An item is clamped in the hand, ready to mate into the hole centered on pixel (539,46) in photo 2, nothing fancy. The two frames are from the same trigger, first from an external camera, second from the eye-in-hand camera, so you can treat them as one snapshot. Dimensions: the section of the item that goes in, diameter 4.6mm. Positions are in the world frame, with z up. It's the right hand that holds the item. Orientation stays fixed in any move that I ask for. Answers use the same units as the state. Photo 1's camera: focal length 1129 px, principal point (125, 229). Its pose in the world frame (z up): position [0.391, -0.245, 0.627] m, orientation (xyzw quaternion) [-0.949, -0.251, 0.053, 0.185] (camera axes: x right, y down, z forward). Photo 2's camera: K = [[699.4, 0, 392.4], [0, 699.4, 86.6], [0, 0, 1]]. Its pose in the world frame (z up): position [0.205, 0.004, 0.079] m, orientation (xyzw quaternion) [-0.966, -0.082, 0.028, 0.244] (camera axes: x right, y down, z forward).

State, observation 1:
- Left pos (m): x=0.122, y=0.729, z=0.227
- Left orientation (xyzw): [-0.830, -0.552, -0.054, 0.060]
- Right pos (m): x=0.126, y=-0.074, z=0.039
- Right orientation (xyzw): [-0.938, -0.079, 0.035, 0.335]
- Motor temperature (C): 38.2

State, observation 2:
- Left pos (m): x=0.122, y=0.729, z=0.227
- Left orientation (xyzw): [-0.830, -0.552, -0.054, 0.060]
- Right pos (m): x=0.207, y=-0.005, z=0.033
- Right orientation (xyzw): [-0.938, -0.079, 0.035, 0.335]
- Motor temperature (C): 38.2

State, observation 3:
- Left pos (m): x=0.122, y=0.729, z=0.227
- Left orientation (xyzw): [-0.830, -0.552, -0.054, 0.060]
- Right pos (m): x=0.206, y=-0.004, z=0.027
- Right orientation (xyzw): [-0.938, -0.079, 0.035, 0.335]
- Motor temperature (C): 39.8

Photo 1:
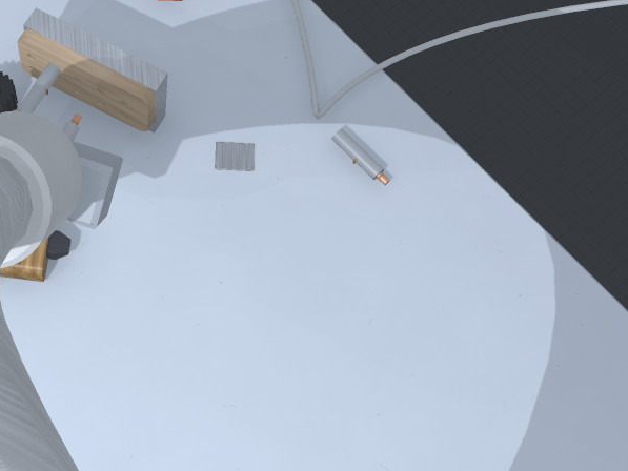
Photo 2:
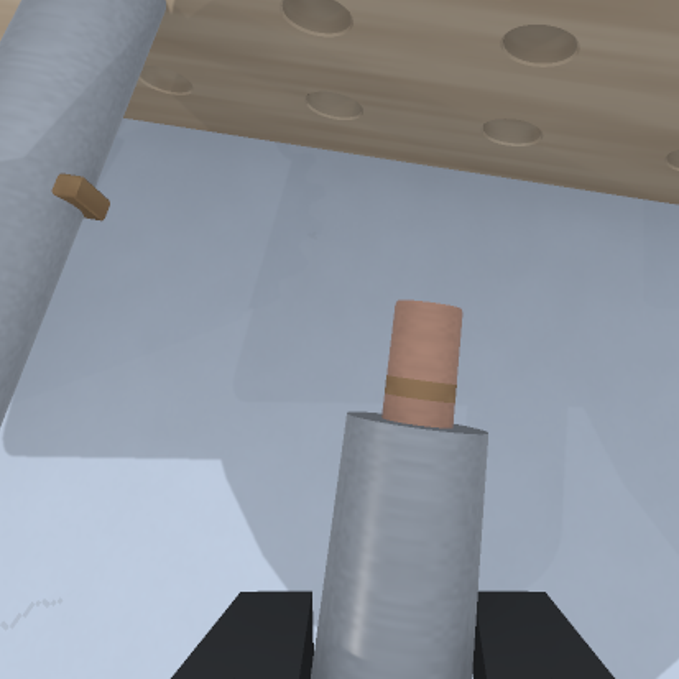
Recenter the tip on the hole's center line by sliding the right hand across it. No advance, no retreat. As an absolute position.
x=0.211, y=-0.004, z=0.033
